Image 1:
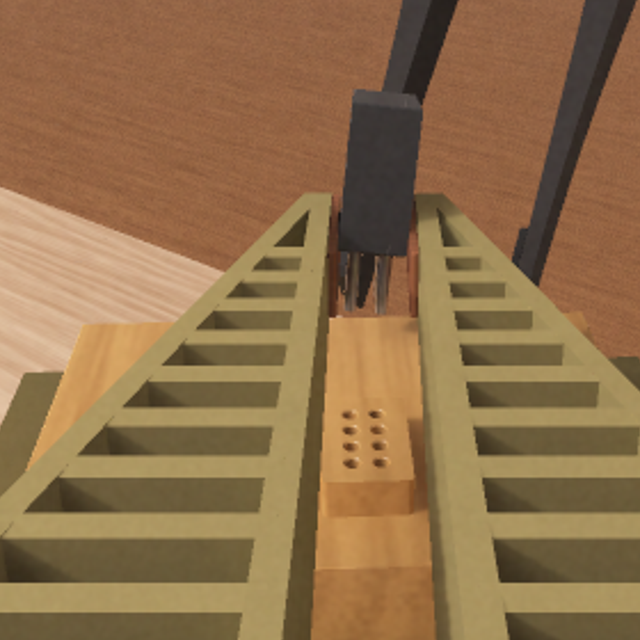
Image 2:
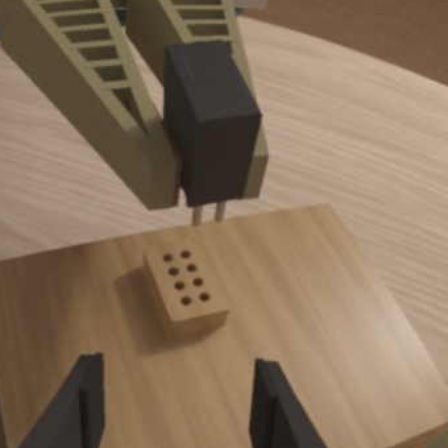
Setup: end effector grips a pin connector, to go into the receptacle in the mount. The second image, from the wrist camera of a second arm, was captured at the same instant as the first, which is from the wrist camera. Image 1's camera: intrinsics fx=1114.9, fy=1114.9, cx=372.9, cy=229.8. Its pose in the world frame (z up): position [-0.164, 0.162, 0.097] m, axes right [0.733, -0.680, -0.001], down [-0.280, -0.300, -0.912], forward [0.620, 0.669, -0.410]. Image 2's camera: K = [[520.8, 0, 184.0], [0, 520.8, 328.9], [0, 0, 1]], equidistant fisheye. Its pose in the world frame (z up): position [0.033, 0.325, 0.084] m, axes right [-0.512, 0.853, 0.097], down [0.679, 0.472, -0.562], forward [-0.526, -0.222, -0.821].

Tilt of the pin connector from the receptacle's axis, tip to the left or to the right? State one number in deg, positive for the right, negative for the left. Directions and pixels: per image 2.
1
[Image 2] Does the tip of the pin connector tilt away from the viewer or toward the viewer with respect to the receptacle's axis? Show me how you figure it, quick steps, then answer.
If it were straight, the pin connector would be seen about 50° from end-on
It's seen about 37° from end-on
Its back end leans 50 - 37 = 13° toward the viewer, so its tip points away from the viewer
Final answer: away
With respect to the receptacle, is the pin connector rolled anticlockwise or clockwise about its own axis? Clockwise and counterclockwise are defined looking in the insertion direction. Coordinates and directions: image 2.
clockwise
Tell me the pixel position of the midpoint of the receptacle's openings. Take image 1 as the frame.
(365, 437)
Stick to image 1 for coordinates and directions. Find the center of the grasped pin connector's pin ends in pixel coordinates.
(364, 298)
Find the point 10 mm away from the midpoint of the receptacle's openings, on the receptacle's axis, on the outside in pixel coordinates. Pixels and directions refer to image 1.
(365, 390)
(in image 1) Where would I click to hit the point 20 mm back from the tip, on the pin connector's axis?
(377, 184)
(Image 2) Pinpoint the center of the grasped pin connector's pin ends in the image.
(197, 193)
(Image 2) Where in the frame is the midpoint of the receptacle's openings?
(185, 276)
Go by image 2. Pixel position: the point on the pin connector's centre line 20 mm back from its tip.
(204, 132)
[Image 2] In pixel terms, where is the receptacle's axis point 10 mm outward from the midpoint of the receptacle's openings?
(189, 250)
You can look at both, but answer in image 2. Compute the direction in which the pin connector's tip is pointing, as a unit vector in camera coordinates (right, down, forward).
[-0.05, 0.37, 0.93]
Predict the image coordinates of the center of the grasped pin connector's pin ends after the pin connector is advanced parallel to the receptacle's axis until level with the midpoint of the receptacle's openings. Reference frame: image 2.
(185, 275)
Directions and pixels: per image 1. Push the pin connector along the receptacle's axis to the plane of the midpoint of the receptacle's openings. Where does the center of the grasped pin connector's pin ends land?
(365, 438)
